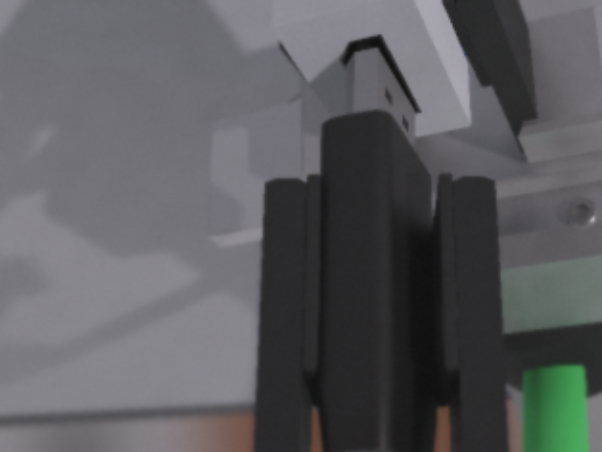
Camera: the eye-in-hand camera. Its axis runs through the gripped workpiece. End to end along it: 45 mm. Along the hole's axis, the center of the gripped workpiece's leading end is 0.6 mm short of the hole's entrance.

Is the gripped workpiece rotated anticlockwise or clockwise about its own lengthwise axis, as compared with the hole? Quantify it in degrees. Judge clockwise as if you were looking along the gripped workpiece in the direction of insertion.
0°
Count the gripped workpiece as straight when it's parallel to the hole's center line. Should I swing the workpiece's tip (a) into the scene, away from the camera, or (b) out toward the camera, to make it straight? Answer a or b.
a
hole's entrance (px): [378, 80]
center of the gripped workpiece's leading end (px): [378, 82]
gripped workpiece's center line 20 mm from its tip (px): [379, 238]
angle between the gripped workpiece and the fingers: 0°
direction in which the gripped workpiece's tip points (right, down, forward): [0.01, -0.93, 0.36]
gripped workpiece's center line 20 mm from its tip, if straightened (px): [379, 232]
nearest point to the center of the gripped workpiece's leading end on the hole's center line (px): [378, 84]
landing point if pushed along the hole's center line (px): [378, 78]
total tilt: 4°
